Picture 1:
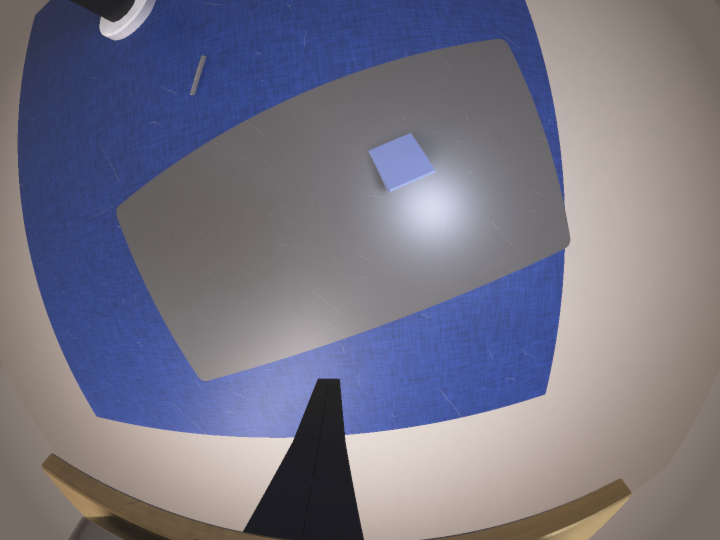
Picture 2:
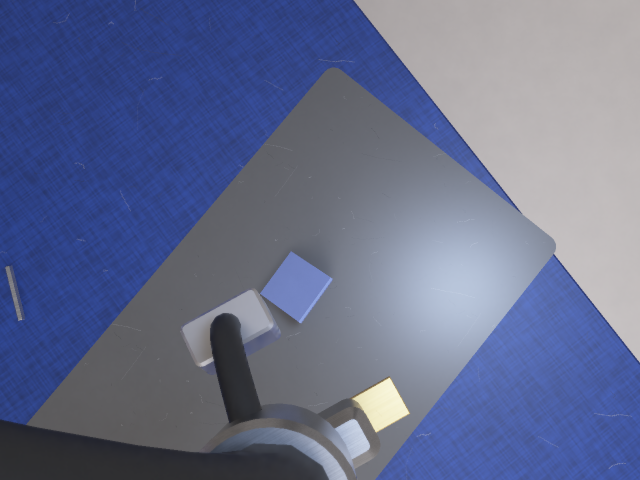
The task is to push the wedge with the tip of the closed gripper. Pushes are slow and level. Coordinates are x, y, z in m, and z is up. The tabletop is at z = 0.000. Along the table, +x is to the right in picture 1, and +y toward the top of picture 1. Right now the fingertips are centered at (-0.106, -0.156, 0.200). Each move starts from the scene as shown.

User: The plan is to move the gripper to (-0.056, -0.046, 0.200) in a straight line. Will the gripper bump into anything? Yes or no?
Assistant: No

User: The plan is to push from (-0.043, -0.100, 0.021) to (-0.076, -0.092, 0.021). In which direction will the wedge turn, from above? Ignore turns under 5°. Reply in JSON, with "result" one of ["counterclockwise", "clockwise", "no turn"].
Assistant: {"result": "clockwise"}

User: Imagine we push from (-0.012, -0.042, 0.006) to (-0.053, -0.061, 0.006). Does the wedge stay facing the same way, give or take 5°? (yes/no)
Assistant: no

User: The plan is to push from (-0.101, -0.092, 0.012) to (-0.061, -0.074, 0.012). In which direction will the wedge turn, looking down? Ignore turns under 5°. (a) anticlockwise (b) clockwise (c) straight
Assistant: c

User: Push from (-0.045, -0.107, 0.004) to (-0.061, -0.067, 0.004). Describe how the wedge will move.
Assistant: It slides, and turns clockwise by about 30° (seen from above).

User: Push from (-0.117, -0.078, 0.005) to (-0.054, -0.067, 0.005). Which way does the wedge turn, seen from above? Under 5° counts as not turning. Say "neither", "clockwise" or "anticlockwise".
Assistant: clockwise
